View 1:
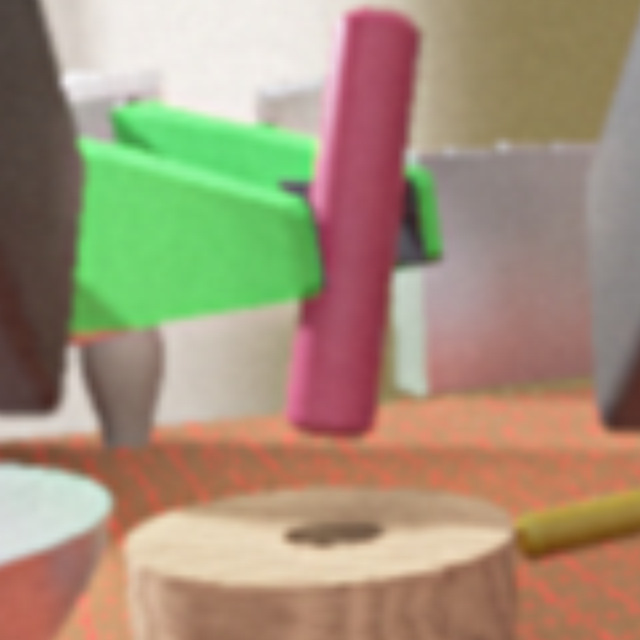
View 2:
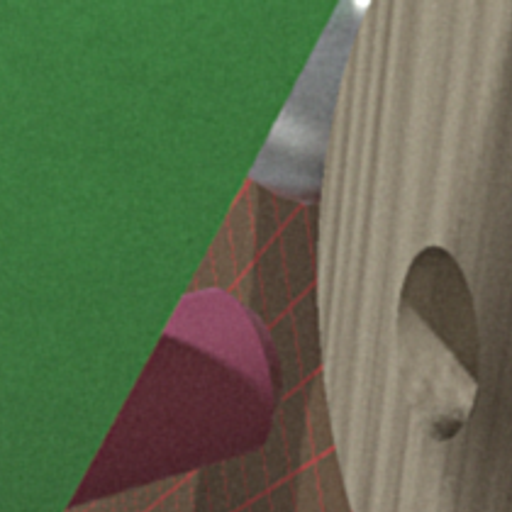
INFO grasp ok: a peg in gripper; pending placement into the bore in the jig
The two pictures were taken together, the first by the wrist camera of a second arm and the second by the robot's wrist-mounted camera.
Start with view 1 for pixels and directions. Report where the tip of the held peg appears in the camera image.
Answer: [329, 436]
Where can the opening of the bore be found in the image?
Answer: [333, 534]
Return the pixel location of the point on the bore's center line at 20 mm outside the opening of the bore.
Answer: [326, 400]
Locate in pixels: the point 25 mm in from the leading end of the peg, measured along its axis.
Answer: [349, 266]
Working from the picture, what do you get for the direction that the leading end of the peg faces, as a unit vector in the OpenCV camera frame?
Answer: [-0.12, 0.99, 0.01]
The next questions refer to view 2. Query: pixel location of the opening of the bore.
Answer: [435, 344]
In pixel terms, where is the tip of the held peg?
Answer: [253, 364]
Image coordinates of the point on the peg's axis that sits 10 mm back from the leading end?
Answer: [137, 398]
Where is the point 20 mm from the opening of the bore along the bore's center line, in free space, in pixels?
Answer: [187, 370]
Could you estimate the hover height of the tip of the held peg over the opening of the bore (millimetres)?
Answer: 15
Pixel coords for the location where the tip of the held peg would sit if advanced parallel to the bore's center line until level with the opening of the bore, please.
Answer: [434, 344]
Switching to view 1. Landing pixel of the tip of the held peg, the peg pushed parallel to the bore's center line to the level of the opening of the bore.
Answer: [334, 535]
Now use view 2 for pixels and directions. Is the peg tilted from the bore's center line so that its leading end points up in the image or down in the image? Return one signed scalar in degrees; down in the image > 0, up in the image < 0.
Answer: -10
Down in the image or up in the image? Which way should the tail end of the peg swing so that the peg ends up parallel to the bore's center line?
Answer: up
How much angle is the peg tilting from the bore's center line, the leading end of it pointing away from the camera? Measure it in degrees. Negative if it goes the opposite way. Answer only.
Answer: 8
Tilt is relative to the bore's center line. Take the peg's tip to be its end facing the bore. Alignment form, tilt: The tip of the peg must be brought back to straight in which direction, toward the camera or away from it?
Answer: The tip must be brought back 8° toward the camera.
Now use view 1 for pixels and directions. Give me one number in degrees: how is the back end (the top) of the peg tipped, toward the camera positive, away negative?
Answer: -8°
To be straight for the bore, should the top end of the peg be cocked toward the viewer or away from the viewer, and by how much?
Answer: Toward the viewer, 8°
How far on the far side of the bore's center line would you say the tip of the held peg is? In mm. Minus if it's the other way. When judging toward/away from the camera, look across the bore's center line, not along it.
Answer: 0
